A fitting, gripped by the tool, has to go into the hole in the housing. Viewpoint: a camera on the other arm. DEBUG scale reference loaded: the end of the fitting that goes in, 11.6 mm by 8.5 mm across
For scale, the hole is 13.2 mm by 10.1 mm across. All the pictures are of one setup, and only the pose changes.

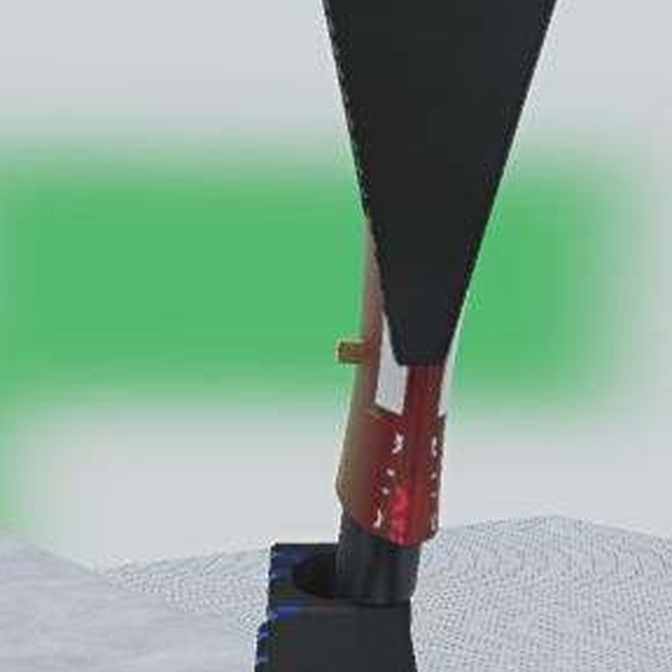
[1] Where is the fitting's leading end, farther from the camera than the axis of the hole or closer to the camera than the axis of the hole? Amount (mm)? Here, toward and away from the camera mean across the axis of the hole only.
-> 4.3 mm closer
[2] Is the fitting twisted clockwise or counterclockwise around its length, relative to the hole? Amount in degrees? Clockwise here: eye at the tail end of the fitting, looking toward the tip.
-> 7° counterclockwise
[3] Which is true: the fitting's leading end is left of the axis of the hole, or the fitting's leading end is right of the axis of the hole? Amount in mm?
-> 3.9 mm right
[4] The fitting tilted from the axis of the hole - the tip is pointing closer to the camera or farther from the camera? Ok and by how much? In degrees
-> 4° closer
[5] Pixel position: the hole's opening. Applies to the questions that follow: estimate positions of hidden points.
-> (337, 573)
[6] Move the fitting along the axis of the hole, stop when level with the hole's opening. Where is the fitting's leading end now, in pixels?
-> (374, 590)

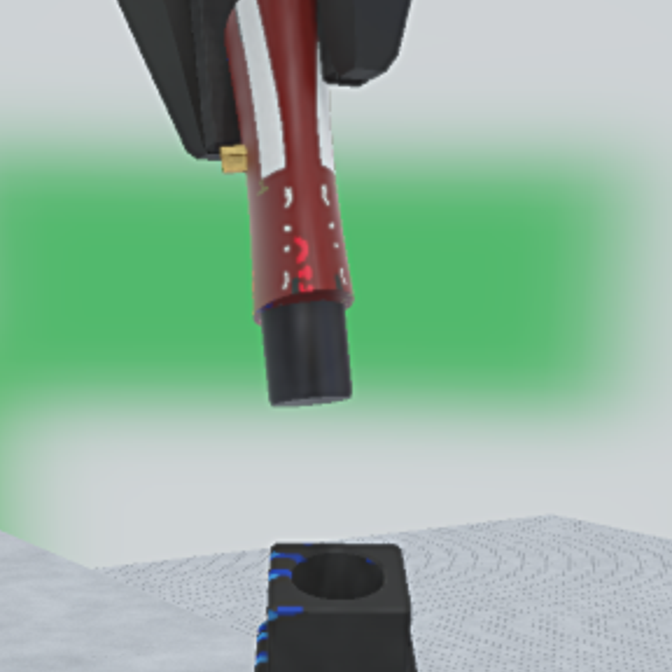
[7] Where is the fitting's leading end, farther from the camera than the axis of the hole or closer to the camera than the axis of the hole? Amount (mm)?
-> 0.0 mm
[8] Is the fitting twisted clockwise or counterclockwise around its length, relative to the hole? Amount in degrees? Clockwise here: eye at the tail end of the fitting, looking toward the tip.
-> 8° counterclockwise
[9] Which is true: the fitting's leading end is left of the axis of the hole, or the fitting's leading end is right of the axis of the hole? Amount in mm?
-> 3.1 mm left
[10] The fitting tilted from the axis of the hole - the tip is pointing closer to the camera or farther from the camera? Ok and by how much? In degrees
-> 20° closer
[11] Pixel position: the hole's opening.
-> (337, 573)
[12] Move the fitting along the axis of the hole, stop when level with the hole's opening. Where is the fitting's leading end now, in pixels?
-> (309, 572)

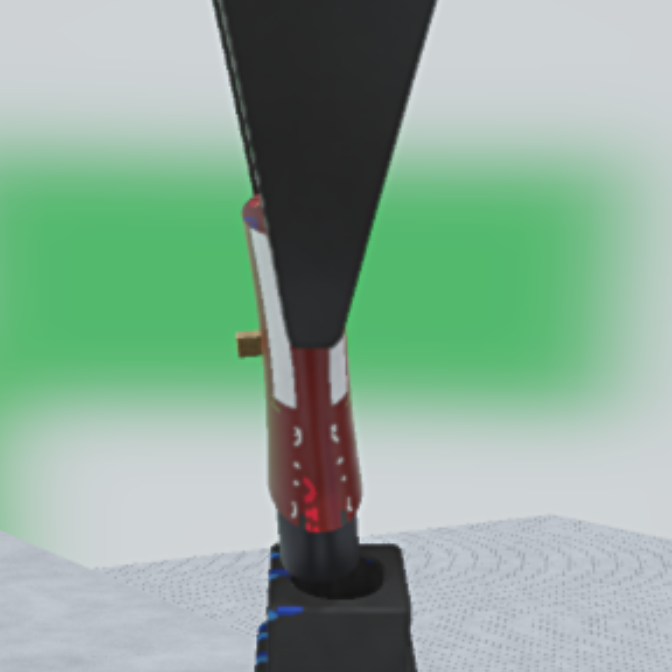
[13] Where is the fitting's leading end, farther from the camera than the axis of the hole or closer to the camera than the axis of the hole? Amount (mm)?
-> 0.1 mm closer
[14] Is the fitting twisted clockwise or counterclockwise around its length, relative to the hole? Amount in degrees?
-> 4° counterclockwise
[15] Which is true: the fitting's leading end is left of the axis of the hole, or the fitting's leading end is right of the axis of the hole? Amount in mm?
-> 1.9 mm left
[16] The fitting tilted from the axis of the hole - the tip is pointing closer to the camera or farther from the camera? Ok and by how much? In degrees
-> 2° farther
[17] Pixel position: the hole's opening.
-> (337, 573)
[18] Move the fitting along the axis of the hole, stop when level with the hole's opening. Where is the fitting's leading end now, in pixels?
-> (320, 573)

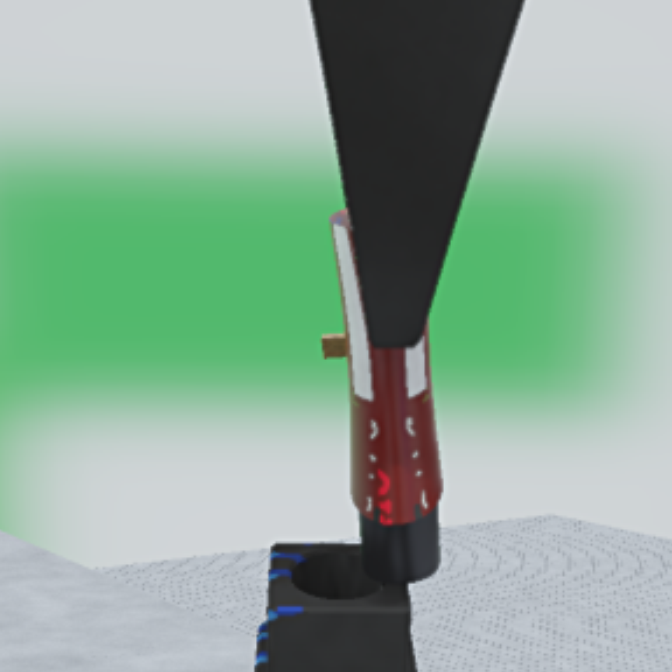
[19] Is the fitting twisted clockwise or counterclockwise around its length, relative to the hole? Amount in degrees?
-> 3° clockwise
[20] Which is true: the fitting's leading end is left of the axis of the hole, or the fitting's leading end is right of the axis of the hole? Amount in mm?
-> 6.8 mm right
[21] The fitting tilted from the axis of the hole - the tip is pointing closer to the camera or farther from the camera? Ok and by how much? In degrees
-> 3° closer
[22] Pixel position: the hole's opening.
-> (337, 573)
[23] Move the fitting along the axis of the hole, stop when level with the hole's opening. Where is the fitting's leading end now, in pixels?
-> (401, 574)

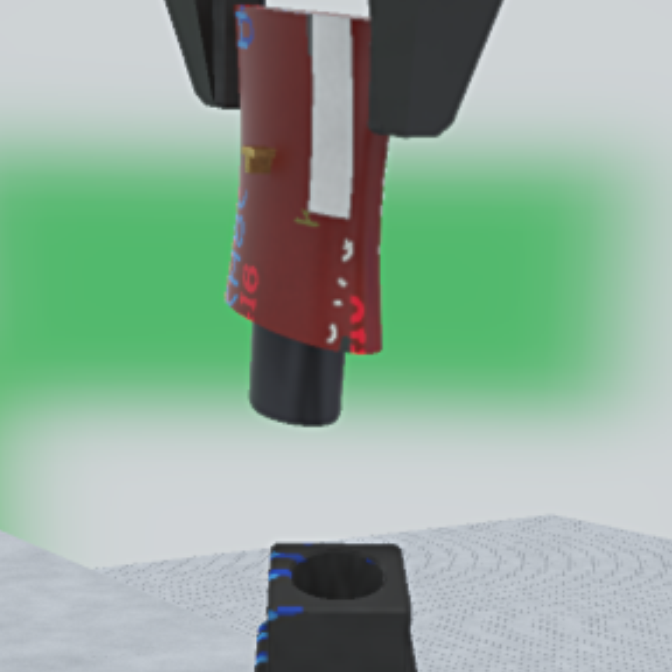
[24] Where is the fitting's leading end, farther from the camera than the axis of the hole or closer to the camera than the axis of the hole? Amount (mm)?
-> 0.1 mm closer
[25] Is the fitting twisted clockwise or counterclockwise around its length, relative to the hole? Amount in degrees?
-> 30° counterclockwise
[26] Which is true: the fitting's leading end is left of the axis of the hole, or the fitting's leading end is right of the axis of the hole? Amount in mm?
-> 4.8 mm left
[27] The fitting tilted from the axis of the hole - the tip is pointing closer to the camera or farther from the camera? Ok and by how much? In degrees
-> 0°
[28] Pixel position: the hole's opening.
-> (337, 573)
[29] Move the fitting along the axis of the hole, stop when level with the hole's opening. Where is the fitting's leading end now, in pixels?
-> (293, 572)

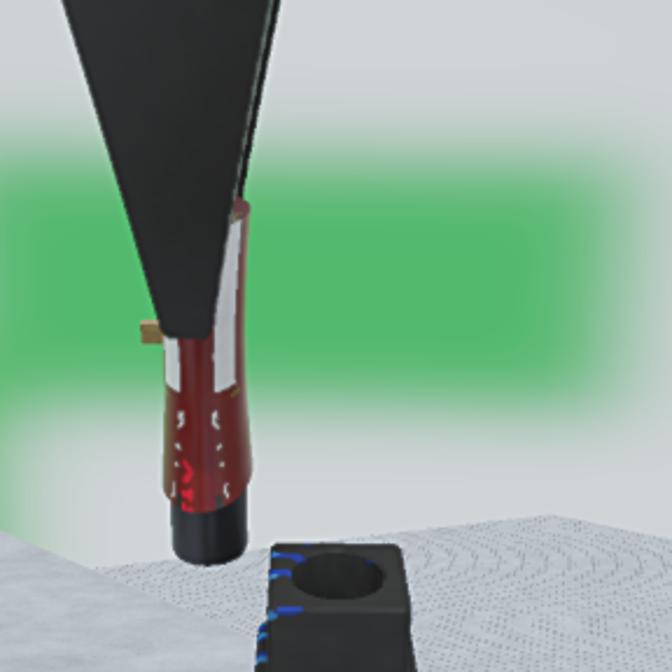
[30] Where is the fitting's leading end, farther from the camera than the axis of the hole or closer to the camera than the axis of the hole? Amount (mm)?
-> 6.8 mm farther
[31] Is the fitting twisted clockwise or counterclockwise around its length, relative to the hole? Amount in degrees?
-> 0°
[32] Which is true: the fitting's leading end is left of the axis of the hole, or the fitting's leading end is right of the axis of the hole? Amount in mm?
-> 14.0 mm left
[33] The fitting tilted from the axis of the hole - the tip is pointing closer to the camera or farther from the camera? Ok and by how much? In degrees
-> 0°
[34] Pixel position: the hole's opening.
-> (337, 573)
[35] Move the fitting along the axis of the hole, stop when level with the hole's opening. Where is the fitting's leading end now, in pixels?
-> (210, 548)

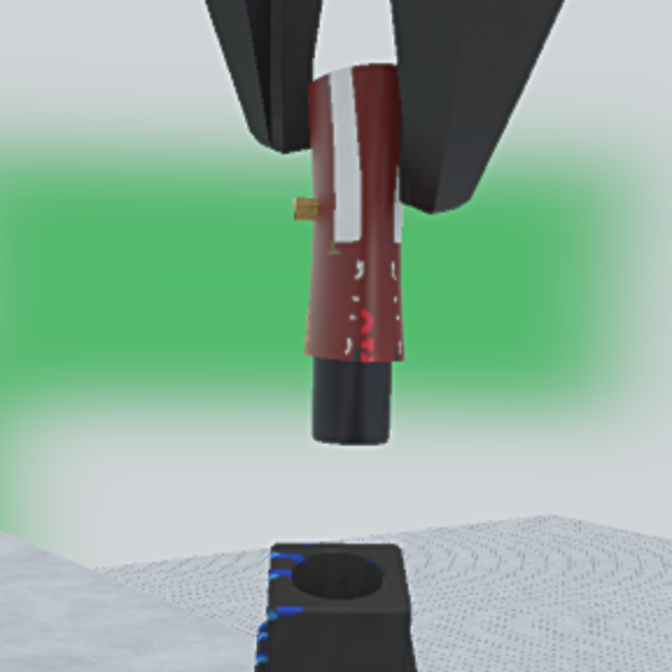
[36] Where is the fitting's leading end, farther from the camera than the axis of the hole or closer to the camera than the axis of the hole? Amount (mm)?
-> 9.1 mm farther
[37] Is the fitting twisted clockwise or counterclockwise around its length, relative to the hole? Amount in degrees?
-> 10° counterclockwise
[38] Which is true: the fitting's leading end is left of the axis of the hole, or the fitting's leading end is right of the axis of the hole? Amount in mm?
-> 1.0 mm right
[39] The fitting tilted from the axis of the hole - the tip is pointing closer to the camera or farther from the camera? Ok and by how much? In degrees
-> 12° closer
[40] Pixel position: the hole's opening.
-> (337, 573)
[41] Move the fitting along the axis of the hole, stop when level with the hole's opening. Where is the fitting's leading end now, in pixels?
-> (347, 541)

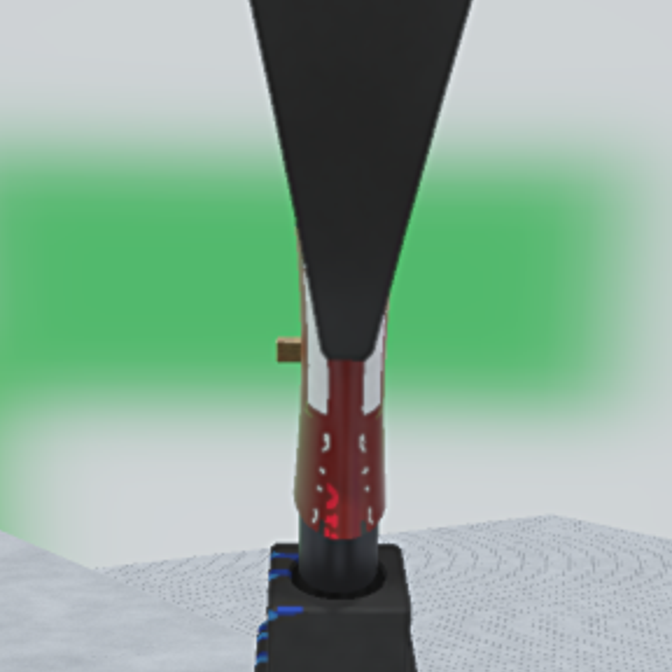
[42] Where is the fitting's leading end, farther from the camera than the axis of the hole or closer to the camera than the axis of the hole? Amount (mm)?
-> 0.0 mm
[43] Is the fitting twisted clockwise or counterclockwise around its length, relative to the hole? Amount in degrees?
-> 0°
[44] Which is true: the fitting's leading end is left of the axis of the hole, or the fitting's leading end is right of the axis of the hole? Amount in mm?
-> 0.0 mm
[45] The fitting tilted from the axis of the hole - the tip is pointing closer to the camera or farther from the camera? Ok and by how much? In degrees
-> 0°
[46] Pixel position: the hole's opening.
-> (337, 573)
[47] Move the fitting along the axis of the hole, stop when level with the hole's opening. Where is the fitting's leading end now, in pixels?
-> (337, 573)
